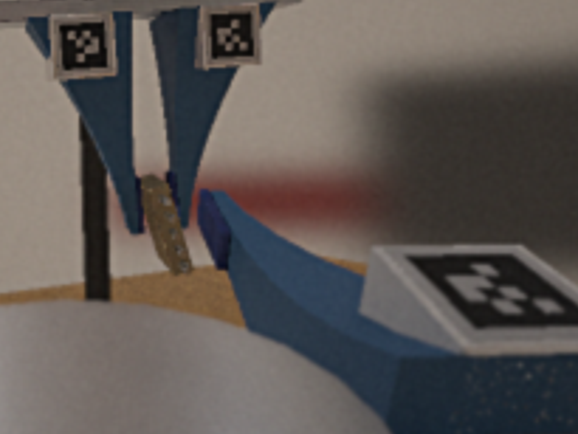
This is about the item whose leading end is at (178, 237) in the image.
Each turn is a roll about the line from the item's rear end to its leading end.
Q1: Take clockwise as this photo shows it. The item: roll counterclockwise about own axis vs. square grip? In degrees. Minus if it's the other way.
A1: 13

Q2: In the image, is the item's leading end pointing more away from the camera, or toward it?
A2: Toward
